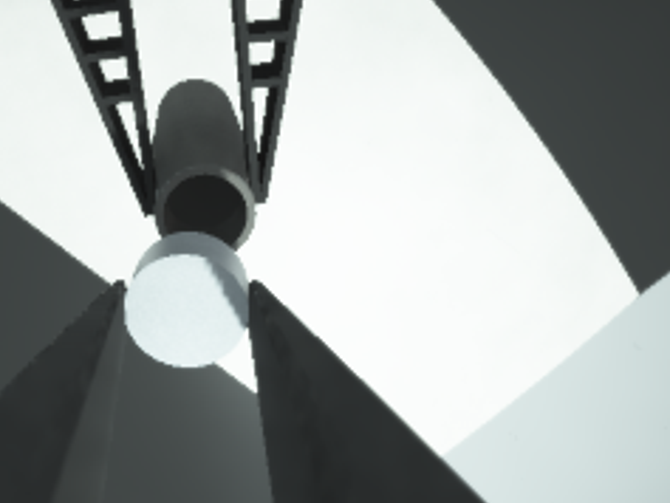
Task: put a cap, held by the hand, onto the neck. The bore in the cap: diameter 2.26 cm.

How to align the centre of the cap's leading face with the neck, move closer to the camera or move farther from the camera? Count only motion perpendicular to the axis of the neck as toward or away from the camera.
Closer
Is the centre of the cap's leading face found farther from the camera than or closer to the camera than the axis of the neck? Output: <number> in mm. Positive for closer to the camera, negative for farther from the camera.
-15.6
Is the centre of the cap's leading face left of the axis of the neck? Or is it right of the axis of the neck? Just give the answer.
Left
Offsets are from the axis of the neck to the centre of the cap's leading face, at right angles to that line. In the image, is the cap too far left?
Yes
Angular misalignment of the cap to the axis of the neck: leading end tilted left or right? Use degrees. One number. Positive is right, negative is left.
5
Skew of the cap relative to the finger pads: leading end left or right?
Right
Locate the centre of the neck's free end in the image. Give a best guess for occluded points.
[205, 215]
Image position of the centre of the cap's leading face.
[190, 285]
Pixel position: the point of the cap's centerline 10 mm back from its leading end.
[187, 305]
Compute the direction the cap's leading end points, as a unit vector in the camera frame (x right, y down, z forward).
[0.07, -0.45, 0.89]
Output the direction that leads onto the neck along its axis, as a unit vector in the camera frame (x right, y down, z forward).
[-0.01, -0.47, 0.88]
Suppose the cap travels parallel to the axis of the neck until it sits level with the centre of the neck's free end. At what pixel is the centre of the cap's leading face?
[190, 283]
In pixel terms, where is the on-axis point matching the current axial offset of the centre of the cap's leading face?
[205, 217]
